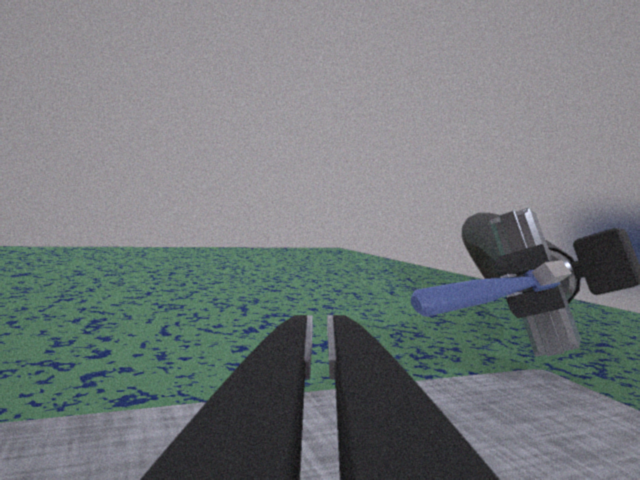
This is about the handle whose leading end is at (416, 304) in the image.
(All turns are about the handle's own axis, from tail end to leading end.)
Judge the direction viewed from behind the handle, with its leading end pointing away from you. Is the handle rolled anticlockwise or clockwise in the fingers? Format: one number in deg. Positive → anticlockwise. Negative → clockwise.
-18
